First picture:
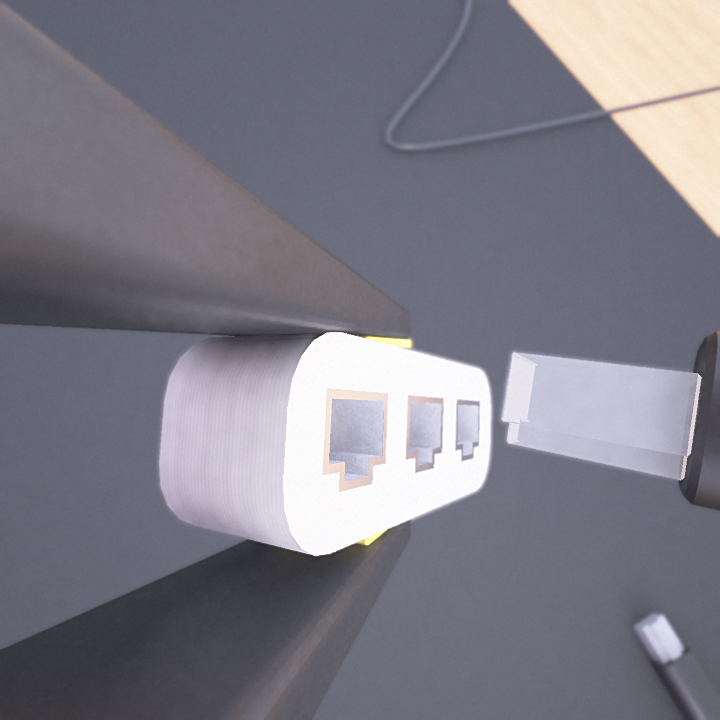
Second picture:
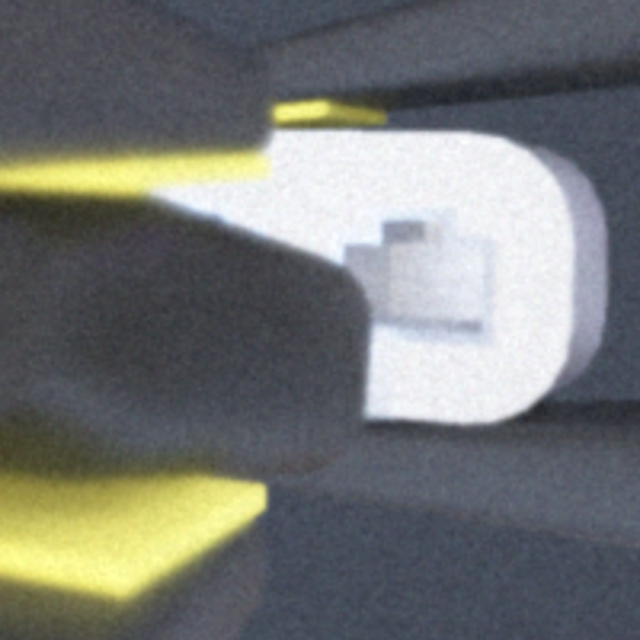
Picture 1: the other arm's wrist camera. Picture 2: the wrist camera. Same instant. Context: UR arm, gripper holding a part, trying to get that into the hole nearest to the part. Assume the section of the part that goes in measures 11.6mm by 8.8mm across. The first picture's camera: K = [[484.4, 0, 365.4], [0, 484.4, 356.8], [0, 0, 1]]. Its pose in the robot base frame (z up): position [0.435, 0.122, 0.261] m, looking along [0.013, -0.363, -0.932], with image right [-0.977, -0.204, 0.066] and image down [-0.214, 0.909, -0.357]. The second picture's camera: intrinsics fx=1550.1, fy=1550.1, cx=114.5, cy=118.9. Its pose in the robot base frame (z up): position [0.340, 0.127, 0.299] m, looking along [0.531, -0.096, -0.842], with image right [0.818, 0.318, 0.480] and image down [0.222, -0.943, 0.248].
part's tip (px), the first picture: (519,389)
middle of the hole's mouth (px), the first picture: (358,429)
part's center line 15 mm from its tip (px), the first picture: (691,416)
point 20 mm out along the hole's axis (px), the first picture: (532,443)
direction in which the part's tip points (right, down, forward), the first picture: [-0.85, -0.12, 0.52]
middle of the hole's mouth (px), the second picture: (411,287)
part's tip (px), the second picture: (319,367)
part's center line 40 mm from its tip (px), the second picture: (82,331)
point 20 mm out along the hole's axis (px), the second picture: (338,298)
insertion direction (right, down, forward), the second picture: [0.44, 0.06, 0.90]
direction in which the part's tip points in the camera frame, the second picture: [0.43, 0.19, 0.89]
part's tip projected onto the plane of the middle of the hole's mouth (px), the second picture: (387,348)
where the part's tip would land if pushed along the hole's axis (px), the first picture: (368,386)

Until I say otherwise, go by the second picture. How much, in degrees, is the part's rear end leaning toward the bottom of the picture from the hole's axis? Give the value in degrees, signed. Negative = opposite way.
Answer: -7

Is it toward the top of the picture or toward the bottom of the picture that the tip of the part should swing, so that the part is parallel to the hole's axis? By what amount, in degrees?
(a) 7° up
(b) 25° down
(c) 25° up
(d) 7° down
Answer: a

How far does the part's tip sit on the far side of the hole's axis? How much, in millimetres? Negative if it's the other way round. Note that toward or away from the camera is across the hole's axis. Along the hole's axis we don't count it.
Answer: +3

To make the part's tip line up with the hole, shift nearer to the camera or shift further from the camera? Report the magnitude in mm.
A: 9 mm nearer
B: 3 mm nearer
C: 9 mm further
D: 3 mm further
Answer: B

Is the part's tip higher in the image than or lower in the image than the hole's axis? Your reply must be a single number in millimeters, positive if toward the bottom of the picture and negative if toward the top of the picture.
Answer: +5

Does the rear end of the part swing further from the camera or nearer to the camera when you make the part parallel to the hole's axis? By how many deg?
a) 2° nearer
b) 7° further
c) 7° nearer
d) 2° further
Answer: d
